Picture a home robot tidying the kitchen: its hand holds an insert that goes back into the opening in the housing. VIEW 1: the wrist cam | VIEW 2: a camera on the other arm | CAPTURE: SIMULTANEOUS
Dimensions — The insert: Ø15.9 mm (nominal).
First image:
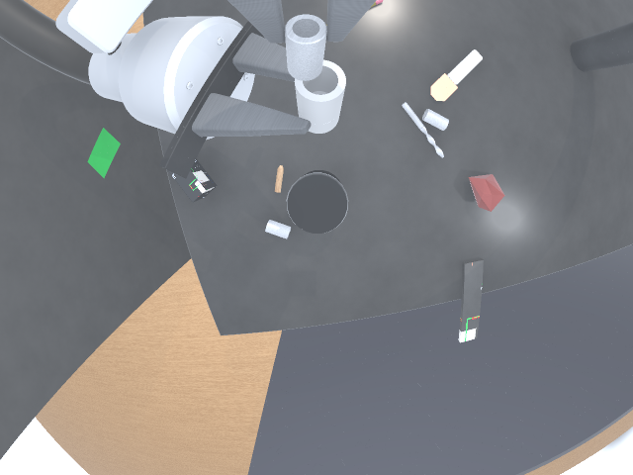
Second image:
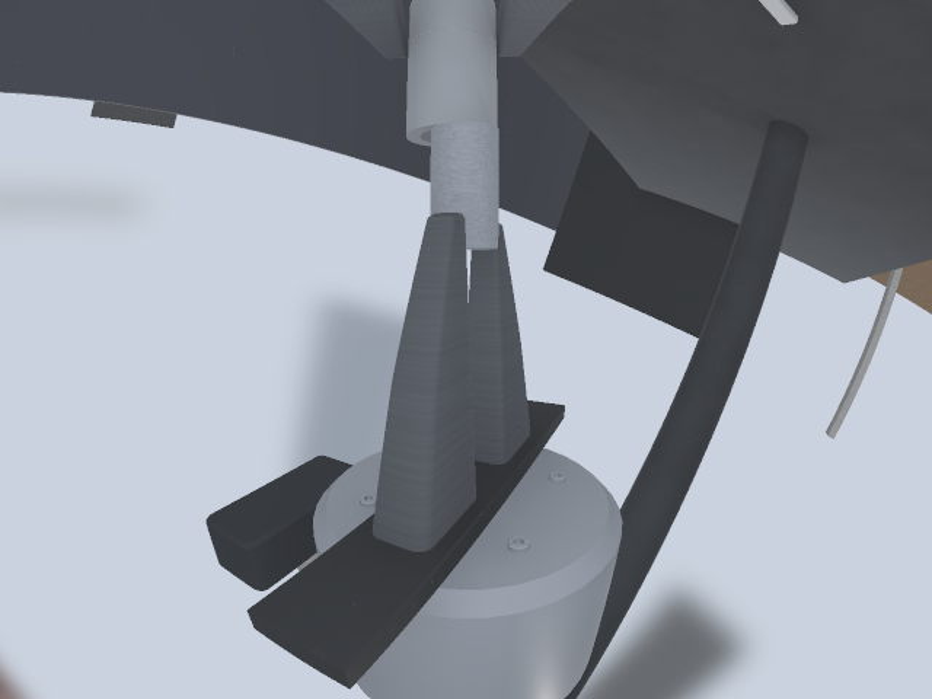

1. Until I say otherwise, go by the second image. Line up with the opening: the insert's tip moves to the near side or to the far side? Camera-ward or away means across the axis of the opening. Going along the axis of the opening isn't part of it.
Far side
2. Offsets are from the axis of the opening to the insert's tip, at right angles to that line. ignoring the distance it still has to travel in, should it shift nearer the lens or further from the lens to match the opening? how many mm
further from the lens, 9.4 mm
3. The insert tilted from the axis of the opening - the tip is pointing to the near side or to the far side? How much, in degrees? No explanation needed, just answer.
Near side, 2.6°
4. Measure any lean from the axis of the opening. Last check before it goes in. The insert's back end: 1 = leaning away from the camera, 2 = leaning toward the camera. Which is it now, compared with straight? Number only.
1
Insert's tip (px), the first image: x=304, y=66
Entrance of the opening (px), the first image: x=320, y=79
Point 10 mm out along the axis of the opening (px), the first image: x=320, y=67
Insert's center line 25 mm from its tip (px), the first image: x=305, y=33
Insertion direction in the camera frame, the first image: [-0.01, 0.01, 1.00]
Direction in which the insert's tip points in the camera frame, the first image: [-0.05, -0.01, 1.00]
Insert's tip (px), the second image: x=464, y=129
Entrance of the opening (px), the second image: x=451, y=136
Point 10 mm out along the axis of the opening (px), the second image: x=451, y=173
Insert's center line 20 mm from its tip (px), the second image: x=464, y=211
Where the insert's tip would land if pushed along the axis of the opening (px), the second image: x=464, y=126
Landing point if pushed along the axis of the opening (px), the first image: x=304, y=67
